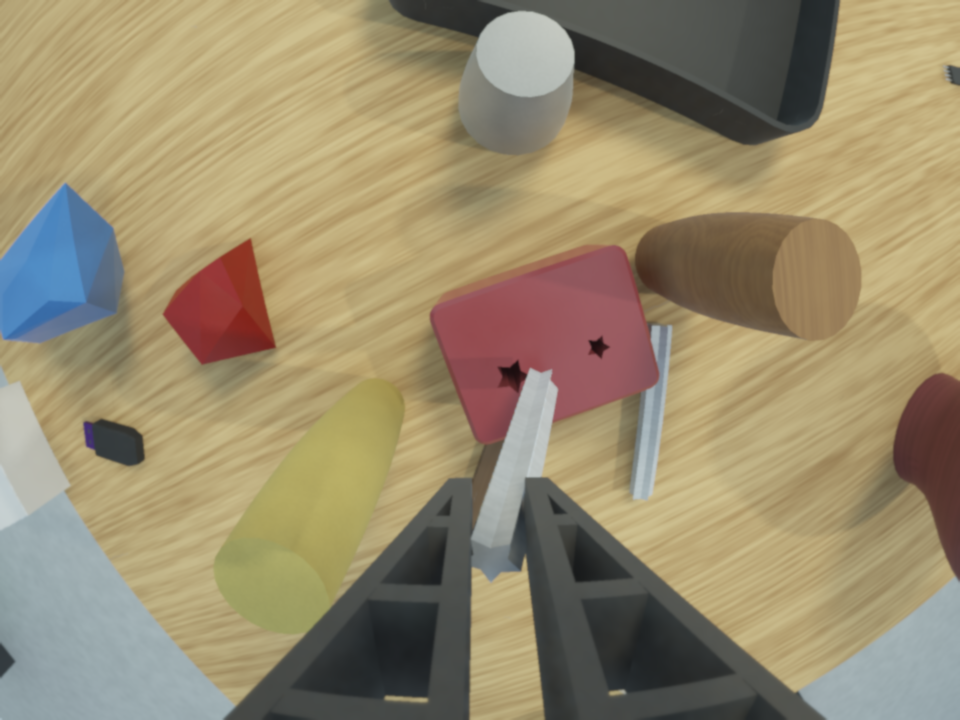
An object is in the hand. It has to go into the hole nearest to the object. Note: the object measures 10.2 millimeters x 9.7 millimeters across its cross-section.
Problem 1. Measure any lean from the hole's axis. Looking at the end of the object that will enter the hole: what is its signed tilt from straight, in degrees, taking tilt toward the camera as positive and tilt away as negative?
3°
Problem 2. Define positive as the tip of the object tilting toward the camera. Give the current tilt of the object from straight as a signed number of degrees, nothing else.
3
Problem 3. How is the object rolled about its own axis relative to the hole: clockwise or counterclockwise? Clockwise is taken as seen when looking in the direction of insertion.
Clockwise
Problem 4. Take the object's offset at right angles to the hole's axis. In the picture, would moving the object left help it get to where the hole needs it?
Yes
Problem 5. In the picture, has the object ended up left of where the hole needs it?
No
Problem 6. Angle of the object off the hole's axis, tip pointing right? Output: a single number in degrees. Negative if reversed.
14
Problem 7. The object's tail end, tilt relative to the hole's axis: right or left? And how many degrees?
Left, 14°
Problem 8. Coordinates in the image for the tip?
(540, 382)
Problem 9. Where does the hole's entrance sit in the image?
(512, 376)
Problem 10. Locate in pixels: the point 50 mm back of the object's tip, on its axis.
(514, 478)
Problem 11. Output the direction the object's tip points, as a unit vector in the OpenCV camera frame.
[0.21, -0.35, 0.91]
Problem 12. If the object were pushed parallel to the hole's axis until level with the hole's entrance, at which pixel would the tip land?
(536, 373)
